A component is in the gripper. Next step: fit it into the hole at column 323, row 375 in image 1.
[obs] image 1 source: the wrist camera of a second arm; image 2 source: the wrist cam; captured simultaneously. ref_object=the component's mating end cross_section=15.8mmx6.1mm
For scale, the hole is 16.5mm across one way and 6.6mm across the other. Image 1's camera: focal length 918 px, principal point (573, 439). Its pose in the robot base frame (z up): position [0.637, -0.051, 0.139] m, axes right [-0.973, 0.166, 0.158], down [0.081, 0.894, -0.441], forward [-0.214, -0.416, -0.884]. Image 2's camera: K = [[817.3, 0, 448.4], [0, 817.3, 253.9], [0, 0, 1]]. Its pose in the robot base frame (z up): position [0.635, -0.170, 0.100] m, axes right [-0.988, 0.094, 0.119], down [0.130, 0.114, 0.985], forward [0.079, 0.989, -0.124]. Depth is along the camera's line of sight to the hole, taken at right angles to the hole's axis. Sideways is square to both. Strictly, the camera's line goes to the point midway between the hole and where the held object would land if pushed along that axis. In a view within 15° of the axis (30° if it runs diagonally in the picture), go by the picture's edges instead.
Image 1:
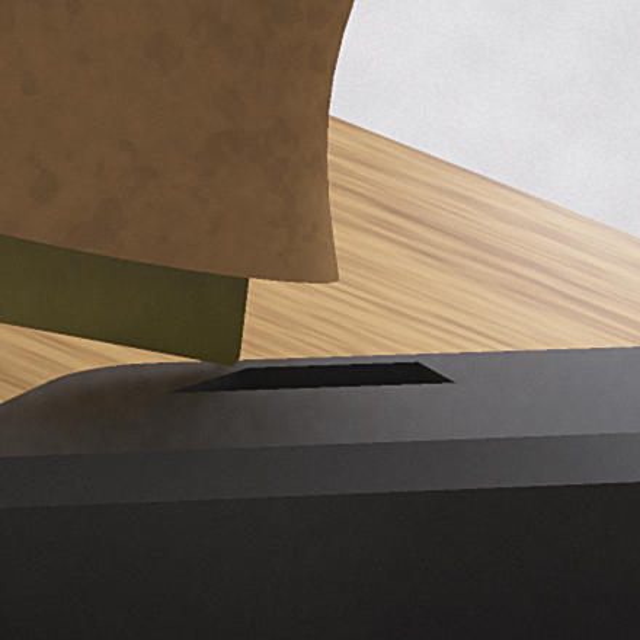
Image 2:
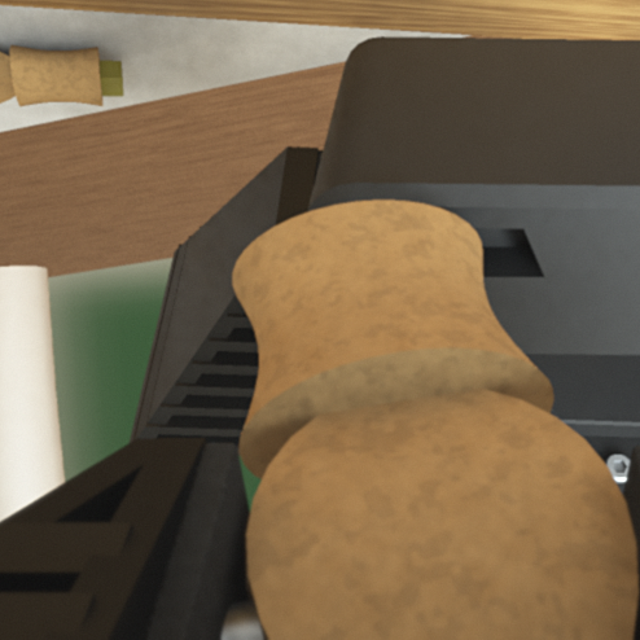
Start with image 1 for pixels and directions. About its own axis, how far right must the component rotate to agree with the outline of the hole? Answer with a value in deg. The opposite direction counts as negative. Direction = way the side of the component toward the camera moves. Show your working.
Across its tip, its midline runs from (3, 311) to (243, 357)
Matched to the hole, that would run from (3, 311) to (243, 357)
So it's rolled about 0°
Answer: 0
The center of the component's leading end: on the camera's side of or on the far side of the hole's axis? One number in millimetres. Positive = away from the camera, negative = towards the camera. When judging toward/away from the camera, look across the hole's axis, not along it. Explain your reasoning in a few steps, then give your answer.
Image 1: tip at (125, 334), hole at (323, 375)
Image 2: tip at (353, 235), hole at (473, 253)
Let g be the gap along the axis, d the offset away from image 1's camera, and s the offset to the right in image 1
s ≈ -11.1 mm
In image 1 it looks 3.5 mm out along the axis: 0.98 g + 0.2 d + 0.02 s = 3.5
In image 2 it looks -2.4 mm out along the axis: 0.58 g - 0.79 d - 0.19 s = -2.4
Solving: g = 2.3 mm, d = 7.4 mm
Answer: 7.4
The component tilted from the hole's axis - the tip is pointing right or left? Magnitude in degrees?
left, 13°
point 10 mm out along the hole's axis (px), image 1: (306, 205)
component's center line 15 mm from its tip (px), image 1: (145, 86)
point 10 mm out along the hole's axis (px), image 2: (475, 310)
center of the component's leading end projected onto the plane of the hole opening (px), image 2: (354, 224)
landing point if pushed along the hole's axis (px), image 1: (130, 370)
